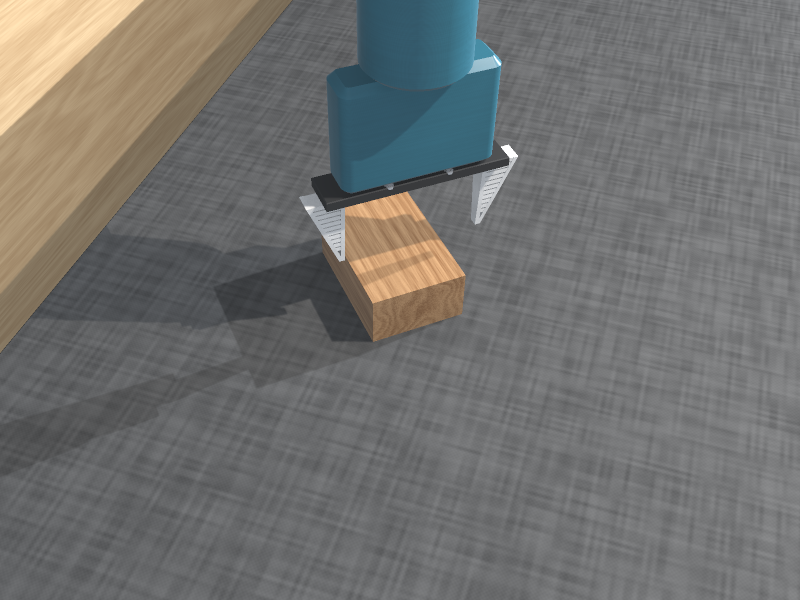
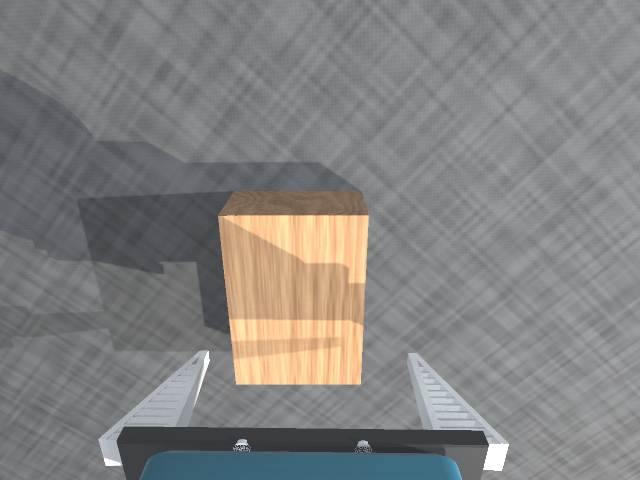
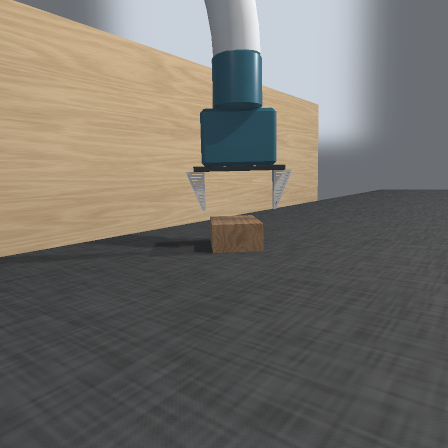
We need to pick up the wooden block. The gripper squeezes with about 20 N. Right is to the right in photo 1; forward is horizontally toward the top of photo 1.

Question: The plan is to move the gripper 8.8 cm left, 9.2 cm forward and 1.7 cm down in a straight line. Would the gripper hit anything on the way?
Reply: No
